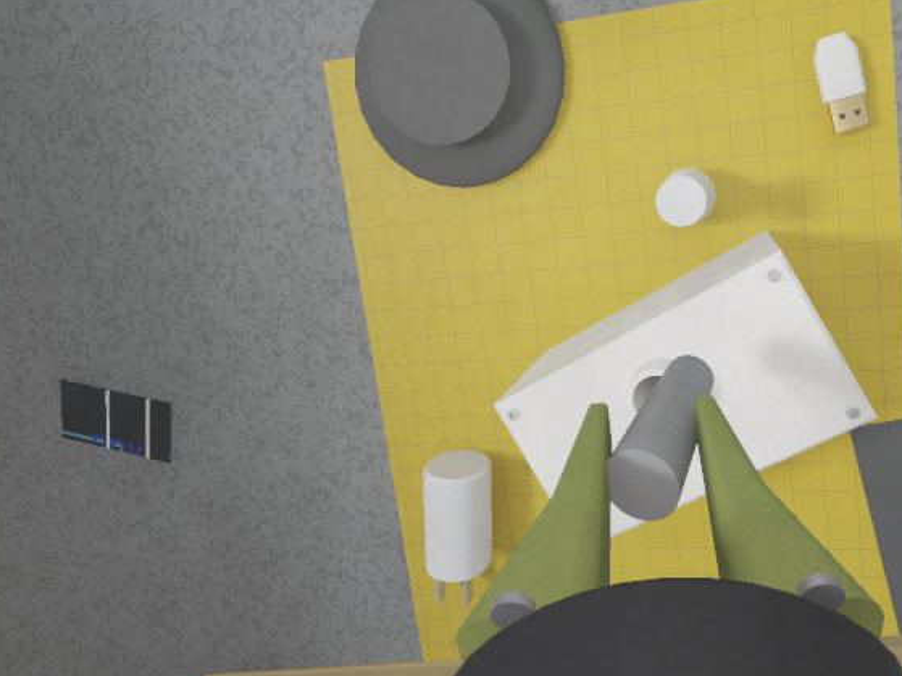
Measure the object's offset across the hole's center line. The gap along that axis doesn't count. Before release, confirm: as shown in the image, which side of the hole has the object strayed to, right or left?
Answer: Right
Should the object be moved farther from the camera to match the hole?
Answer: Yes
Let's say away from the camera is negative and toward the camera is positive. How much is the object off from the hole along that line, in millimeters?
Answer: +15.9 mm
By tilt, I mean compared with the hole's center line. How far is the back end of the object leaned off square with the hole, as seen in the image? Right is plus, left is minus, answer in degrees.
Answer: -7.1°
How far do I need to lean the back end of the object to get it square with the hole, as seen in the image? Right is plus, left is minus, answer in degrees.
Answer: 7.1°
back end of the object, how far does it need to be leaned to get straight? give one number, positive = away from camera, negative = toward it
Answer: -7.9°
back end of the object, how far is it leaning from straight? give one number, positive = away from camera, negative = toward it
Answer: +7.9°
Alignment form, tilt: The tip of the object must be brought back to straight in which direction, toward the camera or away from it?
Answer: The tip must be brought back 7.9° away from the camera.
